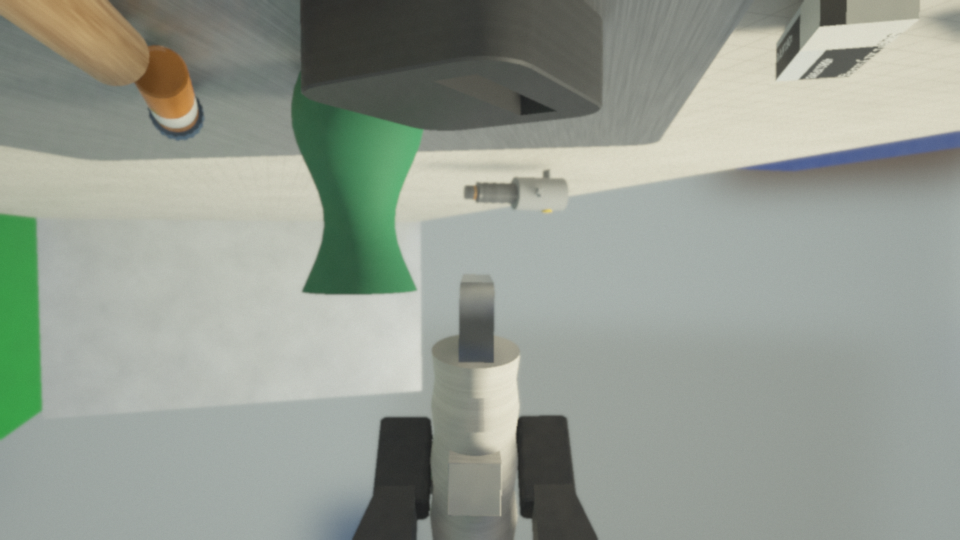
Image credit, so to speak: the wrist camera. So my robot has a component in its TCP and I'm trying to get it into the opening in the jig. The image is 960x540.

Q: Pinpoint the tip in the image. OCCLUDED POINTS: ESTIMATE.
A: [476, 277]
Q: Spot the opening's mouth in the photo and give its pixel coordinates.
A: [501, 97]
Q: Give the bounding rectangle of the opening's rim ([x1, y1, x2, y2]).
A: [433, 74, 557, 115]
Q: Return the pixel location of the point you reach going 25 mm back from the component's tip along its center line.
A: [474, 404]
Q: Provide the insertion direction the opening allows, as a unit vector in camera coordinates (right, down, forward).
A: [0.00, -1.00, -0.04]
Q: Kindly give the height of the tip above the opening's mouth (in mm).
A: 34
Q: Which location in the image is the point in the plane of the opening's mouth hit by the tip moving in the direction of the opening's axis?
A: [476, 101]
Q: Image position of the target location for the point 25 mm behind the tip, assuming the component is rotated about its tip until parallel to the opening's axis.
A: [476, 404]
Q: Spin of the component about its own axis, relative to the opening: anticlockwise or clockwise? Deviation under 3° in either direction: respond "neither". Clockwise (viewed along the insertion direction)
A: Clockwise
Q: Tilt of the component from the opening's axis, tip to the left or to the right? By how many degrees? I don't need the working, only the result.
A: 1° right
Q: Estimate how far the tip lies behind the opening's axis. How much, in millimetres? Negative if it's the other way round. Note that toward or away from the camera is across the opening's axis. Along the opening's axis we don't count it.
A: +3
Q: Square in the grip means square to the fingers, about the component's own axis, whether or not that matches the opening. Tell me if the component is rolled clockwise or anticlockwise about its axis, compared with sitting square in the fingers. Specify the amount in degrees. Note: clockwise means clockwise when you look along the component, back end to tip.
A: 0°
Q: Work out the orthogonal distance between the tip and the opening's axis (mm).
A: 6
